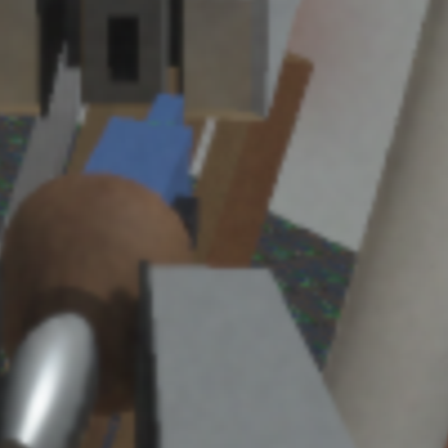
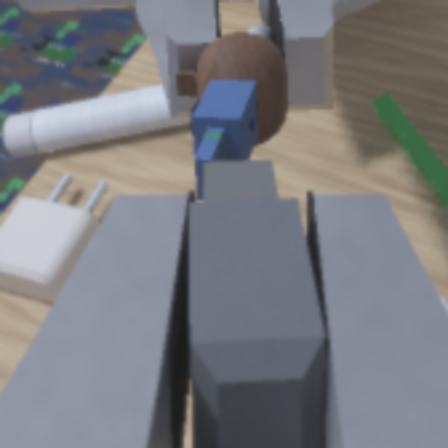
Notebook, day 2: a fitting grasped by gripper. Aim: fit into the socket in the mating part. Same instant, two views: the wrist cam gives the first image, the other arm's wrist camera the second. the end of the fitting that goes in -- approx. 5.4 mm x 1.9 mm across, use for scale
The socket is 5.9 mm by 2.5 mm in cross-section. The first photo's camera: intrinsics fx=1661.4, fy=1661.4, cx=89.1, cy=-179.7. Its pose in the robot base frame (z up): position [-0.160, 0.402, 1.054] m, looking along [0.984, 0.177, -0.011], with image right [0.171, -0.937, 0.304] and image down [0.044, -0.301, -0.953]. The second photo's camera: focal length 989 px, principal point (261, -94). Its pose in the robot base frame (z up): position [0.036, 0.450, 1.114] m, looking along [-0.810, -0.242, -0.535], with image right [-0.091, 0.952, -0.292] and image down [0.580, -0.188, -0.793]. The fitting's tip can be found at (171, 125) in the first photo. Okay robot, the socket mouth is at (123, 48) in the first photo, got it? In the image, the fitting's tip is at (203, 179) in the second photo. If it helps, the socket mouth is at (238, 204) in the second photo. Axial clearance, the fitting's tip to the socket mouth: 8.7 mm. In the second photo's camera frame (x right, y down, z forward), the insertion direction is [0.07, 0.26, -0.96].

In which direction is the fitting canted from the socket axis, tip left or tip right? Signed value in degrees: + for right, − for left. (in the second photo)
-14
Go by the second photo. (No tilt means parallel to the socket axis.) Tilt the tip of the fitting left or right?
Right
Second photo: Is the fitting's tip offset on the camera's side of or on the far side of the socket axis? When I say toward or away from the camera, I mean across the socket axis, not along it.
Far side
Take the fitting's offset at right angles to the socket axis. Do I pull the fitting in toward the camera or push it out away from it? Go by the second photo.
Pull it in toward the camera, 2 mm.
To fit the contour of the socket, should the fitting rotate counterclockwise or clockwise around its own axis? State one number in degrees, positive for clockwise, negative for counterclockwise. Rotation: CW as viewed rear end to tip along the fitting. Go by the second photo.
-2
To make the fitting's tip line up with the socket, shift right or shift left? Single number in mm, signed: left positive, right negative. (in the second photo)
-4
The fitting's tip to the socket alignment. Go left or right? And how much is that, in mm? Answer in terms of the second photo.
Right, 4 mm
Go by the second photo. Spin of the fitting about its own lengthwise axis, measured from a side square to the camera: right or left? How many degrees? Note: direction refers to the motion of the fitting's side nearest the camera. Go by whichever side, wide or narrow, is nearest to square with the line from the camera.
Left, 23 deg
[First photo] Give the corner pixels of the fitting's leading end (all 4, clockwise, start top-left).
(159, 92), (185, 95), (182, 159), (157, 155)
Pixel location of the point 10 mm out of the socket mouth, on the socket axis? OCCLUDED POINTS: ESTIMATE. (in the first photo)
(125, 107)
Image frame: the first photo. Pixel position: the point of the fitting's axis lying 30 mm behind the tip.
(64, 361)
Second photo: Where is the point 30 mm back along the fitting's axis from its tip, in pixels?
(252, 66)
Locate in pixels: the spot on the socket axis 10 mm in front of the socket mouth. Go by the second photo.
(233, 155)
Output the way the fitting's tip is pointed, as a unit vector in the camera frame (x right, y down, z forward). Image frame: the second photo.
[-0.17, 0.27, -0.95]
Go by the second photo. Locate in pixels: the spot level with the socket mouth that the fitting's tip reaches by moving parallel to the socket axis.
(205, 224)
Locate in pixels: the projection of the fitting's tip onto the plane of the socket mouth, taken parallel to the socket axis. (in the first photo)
(167, 73)
